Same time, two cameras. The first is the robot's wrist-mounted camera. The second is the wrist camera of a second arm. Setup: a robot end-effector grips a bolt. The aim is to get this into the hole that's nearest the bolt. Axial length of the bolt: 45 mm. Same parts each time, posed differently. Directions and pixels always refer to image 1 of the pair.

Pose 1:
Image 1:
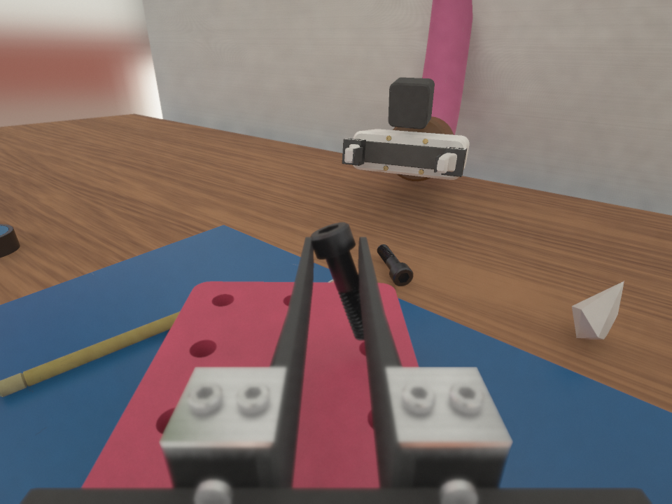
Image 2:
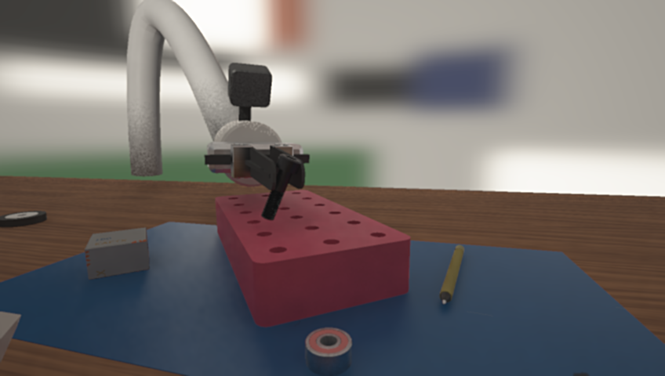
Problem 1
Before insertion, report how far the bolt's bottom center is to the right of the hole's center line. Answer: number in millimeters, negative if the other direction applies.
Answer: -2.7

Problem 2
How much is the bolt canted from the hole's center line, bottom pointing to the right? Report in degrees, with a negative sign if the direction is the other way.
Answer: 22
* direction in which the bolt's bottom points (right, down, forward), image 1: [0.33, 0.90, 0.27]

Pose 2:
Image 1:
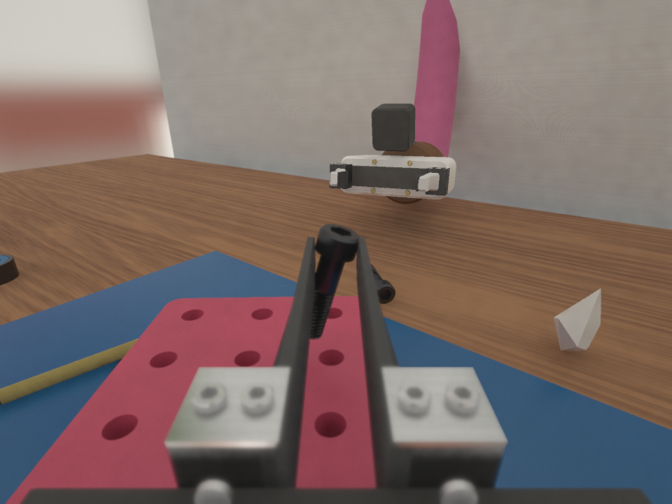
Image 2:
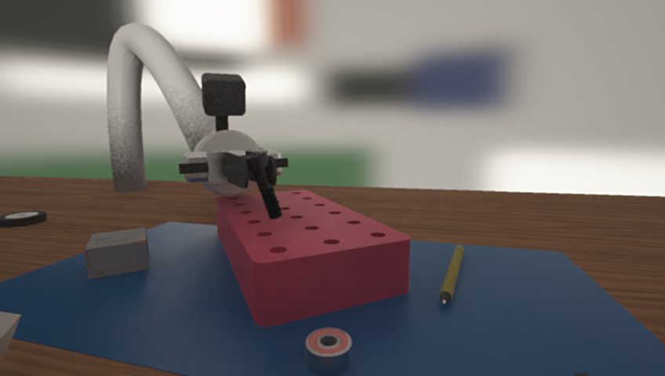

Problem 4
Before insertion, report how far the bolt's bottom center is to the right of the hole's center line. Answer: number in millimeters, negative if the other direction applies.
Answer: -8.2

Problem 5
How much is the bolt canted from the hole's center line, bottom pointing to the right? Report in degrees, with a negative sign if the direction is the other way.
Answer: -16
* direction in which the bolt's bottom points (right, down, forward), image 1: [-0.27, 0.89, 0.37]

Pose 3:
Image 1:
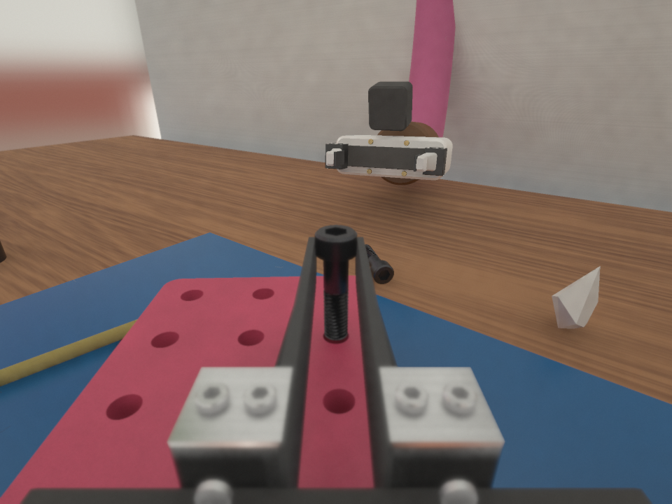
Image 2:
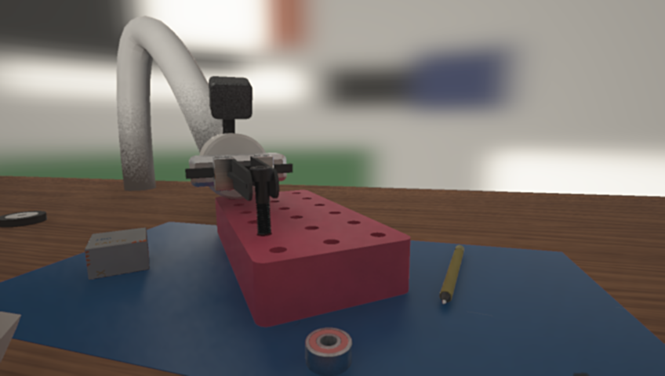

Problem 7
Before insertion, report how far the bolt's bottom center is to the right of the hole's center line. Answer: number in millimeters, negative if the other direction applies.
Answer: 0.0

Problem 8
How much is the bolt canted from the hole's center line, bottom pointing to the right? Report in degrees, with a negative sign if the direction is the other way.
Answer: 0
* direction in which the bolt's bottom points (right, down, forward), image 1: [0.00, 0.91, 0.42]

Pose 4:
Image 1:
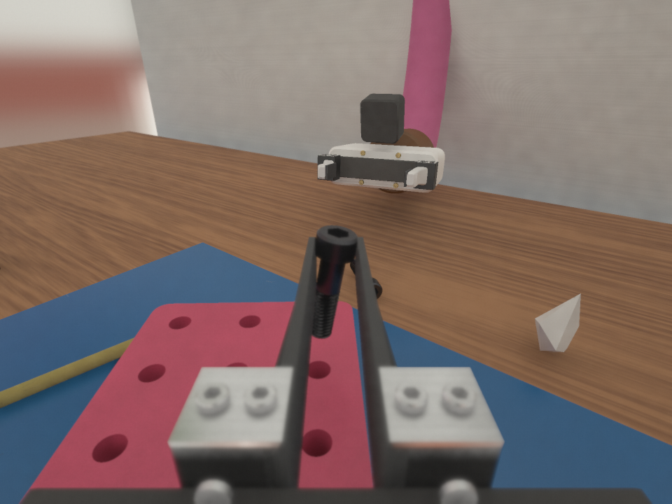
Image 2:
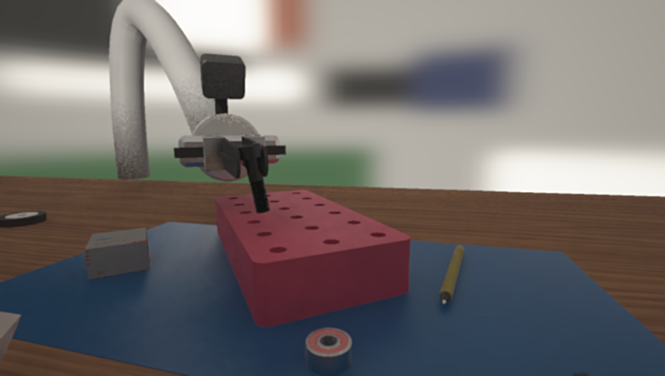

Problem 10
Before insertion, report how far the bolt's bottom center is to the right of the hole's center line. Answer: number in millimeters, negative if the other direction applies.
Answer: 1.1

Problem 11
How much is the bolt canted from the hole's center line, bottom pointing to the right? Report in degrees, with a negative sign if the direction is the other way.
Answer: -9
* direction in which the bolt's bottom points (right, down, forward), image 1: [-0.16, 0.88, 0.44]
